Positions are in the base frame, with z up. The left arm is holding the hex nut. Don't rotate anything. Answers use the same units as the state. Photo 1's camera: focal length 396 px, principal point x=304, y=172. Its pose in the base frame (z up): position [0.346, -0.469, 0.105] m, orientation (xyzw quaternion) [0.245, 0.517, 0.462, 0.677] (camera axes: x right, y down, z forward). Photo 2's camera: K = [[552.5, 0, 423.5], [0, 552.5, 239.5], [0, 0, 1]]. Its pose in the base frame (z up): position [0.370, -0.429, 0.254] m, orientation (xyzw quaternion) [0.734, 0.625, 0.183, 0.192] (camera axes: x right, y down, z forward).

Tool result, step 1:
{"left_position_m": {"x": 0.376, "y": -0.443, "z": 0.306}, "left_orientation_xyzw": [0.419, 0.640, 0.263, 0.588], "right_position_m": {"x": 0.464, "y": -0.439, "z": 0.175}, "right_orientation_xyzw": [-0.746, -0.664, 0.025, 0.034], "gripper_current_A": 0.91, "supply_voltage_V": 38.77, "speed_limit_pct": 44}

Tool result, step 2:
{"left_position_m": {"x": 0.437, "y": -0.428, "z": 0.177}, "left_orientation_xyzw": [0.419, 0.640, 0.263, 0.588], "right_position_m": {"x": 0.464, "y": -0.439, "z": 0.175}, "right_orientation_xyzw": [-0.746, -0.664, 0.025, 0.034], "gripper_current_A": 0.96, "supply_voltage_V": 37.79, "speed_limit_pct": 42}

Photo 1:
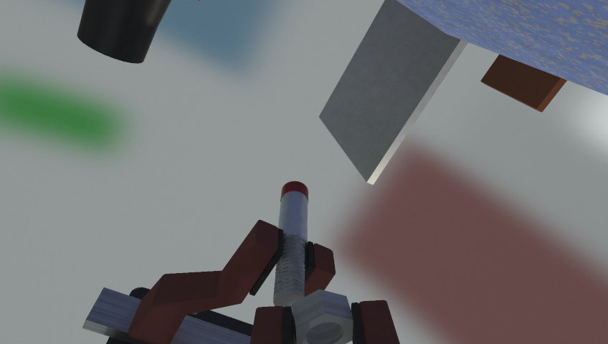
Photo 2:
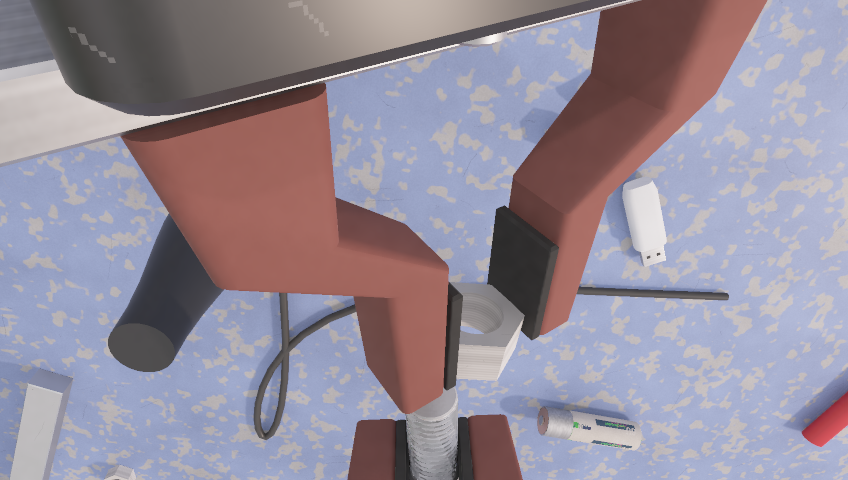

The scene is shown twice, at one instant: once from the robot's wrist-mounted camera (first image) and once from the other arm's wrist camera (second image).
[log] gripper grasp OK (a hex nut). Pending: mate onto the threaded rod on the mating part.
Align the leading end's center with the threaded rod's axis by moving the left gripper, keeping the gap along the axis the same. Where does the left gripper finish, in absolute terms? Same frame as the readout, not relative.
{"x": 0.437, "y": -0.435, "z": 0.184}
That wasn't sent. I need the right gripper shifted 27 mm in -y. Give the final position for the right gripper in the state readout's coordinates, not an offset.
{"x": 0.464, "y": -0.466, "z": 0.175}
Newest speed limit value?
42%
